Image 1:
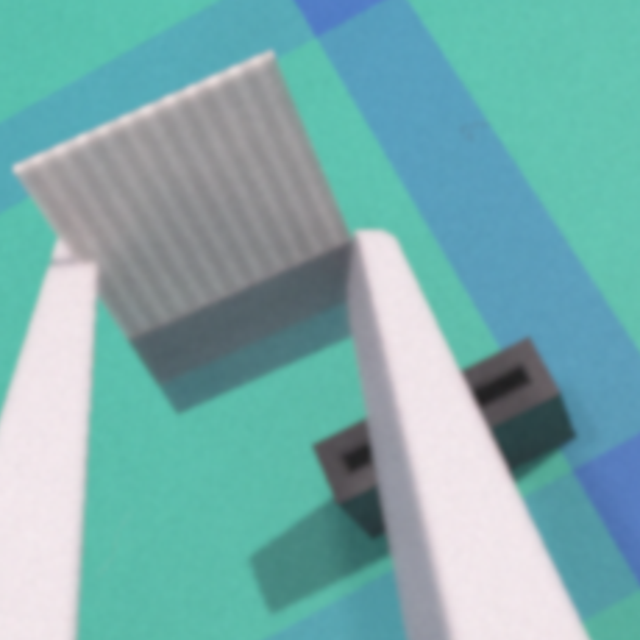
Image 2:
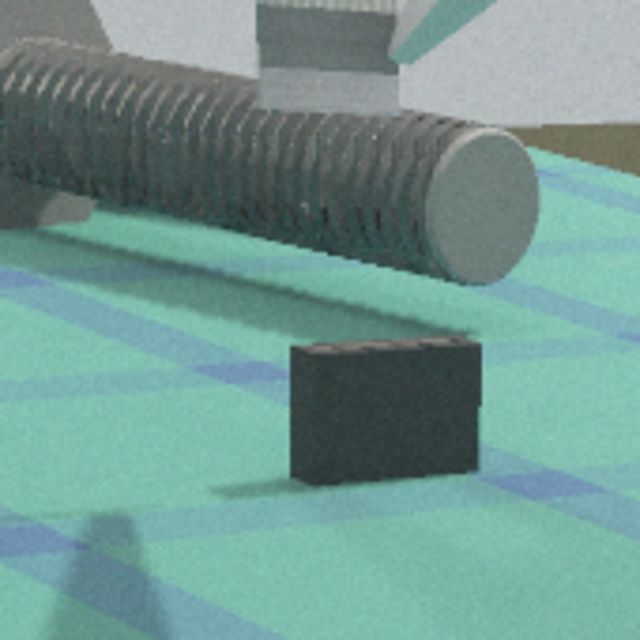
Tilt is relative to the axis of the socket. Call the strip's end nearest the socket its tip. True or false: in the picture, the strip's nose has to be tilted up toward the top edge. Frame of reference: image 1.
True
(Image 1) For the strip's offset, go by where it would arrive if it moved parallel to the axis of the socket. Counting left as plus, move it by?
-6.5 mm
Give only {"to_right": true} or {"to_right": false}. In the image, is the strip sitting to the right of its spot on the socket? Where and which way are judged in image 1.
{"to_right": false}
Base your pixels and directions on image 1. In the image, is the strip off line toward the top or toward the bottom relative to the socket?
Toward the bottom
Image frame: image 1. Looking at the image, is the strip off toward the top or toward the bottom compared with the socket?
It's off toward the bottom of the image.
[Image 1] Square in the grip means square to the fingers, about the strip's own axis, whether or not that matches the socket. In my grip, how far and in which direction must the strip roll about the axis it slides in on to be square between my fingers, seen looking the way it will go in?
16° clockwise
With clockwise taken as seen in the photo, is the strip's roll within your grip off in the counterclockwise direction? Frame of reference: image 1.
Yes
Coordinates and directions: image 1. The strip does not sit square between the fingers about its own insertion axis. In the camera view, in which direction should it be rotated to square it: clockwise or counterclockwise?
Clockwise
